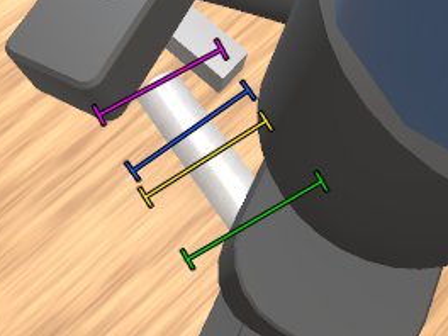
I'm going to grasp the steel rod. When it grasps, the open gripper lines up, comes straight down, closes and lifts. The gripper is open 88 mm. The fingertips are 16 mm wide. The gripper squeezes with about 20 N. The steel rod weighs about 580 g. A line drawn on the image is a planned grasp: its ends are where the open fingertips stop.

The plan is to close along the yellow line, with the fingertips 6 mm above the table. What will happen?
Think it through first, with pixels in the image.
Open fingertips: (145, 197) and (266, 121)
Way in: clear.
The fingers overlap it by 24 mm from their tips.
Width at the pads: 30 mm
Once gripped, the pads press on it head-on.
Weight: about 580 g
Center of mass: (206, 154), 1 mm horizontally from the middle of where it's gripped
The pads can hold that.
Answer: It's held firmly, and lifts cleanly.
